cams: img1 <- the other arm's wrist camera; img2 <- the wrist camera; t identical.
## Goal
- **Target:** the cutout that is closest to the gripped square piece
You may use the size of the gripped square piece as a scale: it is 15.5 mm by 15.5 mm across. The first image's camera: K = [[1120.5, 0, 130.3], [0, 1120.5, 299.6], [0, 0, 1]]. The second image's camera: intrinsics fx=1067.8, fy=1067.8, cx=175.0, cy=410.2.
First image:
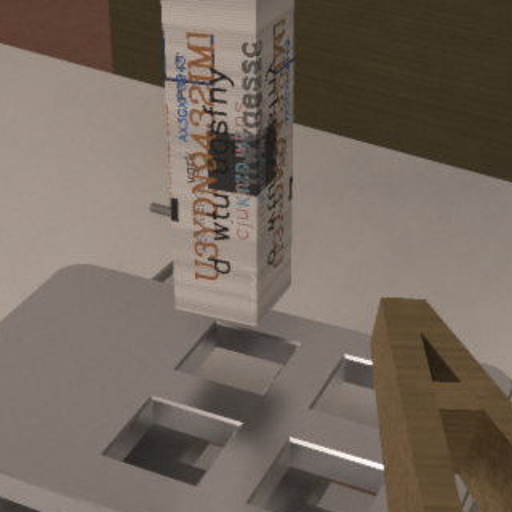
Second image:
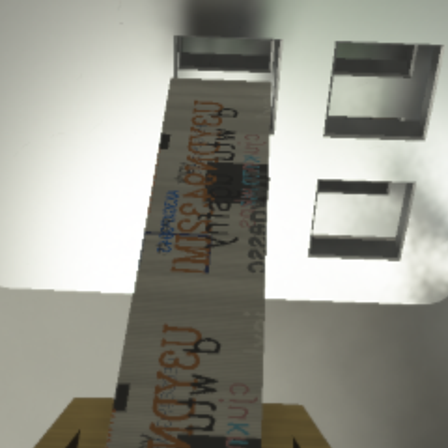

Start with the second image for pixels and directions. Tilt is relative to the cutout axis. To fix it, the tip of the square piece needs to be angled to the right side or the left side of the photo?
It needs to be angled to the left side.
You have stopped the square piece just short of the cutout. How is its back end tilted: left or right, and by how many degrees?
Left, 2°
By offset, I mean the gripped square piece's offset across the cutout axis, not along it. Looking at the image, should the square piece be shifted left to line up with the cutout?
No
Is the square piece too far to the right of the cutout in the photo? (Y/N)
N
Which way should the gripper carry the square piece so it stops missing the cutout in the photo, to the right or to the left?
It should carry it to the right.
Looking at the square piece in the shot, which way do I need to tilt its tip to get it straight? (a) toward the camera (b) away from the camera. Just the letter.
a
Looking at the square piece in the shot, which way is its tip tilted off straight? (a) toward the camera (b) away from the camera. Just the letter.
b
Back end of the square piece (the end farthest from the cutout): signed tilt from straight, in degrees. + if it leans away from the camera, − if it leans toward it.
-2°
